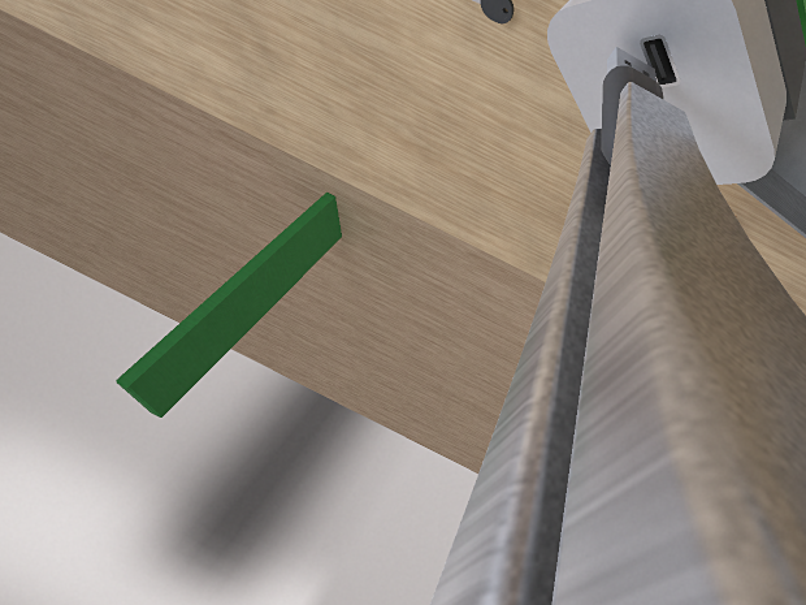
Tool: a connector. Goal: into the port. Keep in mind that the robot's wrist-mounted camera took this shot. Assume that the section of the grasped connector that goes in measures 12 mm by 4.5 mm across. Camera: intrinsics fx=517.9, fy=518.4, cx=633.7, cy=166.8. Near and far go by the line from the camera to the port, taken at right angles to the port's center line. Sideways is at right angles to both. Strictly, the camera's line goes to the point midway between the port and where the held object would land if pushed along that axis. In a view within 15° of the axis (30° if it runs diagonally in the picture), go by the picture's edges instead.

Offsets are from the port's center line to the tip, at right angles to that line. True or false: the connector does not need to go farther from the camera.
True
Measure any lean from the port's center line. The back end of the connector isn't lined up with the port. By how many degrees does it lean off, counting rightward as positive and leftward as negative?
+17.2°
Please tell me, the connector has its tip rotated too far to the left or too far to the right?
Too far to the left.
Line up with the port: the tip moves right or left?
Right
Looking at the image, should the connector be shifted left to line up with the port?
No
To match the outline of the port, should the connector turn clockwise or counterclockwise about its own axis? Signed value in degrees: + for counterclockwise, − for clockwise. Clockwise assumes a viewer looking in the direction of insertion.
-34.6
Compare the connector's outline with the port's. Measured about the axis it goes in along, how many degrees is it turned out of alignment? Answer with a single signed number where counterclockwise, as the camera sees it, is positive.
+34.6 degrees
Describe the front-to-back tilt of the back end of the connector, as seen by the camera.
Leaning toward the camera
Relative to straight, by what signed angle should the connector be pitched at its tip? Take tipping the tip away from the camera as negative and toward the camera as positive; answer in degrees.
+11.7°
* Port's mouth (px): (660, 62)
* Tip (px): (631, 64)
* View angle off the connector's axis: 28.1°
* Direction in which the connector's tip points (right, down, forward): [-0.03, -0.63, 0.77]
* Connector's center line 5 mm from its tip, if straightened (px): (624, 74)
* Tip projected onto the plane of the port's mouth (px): (635, 58)
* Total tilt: 20.7°
